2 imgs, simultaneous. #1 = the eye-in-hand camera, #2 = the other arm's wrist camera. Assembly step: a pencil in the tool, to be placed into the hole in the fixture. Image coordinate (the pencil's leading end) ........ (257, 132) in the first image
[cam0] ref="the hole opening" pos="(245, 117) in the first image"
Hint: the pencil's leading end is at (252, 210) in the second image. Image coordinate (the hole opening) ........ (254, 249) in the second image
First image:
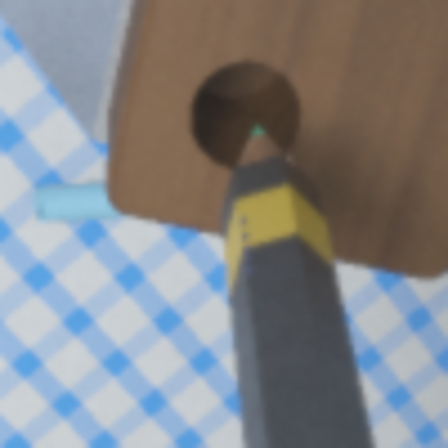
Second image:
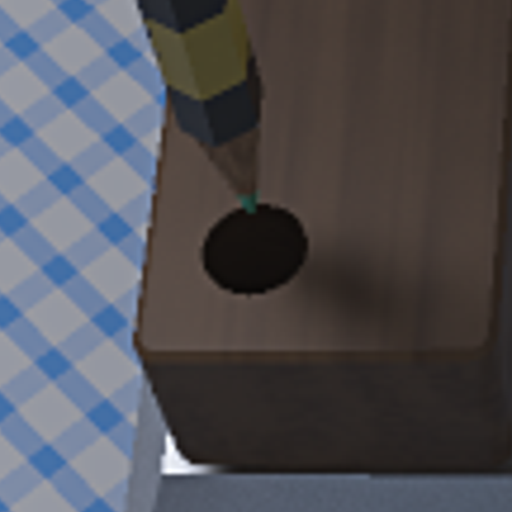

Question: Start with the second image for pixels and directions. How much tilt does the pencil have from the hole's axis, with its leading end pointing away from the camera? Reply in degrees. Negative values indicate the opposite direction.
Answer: 0
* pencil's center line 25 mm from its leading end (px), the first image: (272, 221)
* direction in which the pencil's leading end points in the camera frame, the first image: [0.00, -0.56, 0.83]
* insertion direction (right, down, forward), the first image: [0.00, -0.56, 0.83]
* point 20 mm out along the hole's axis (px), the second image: (223, 150)
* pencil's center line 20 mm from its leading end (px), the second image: (220, 107)
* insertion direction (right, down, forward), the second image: [0.28, 0.44, 0.85]
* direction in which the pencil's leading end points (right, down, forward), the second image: [0.28, 0.44, 0.85]
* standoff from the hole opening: 6.8 mm
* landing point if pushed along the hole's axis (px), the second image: (262, 242)
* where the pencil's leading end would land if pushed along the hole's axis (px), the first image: (254, 111)
